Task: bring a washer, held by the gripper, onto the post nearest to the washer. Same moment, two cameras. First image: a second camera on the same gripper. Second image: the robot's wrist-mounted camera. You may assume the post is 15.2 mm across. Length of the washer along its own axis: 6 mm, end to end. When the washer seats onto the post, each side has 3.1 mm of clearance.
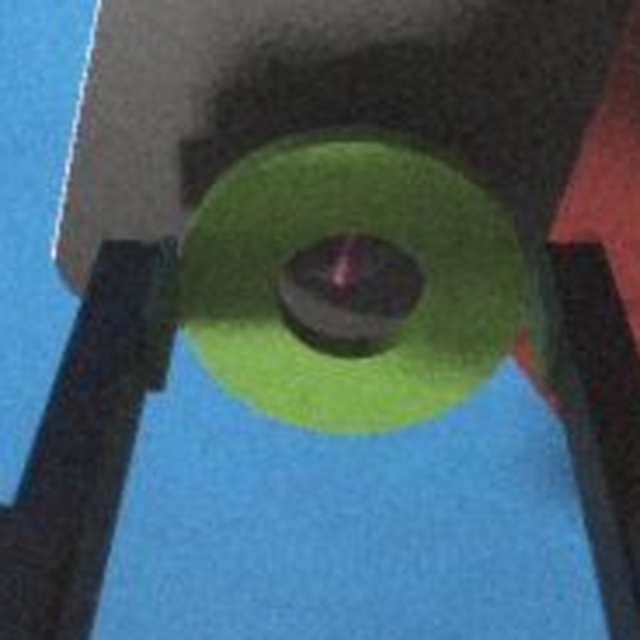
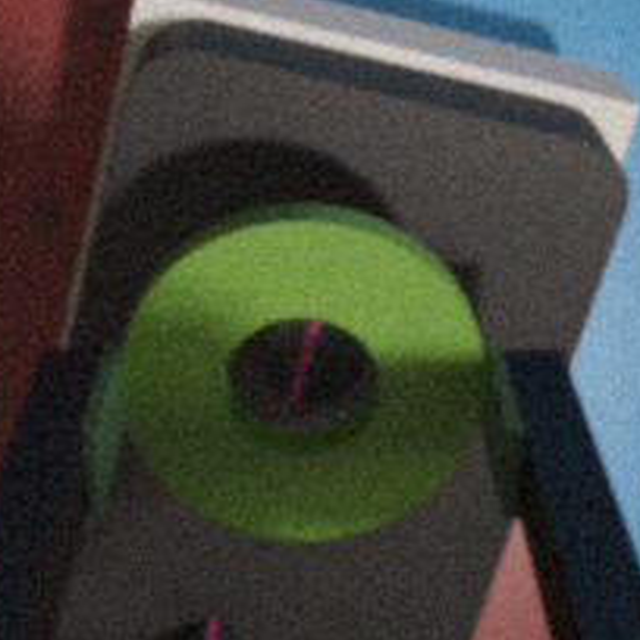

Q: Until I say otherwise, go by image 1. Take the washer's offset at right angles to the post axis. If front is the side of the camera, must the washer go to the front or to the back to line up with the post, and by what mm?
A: To the front, 2.8 mm.
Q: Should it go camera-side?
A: Yes.
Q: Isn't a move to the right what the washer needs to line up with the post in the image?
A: No
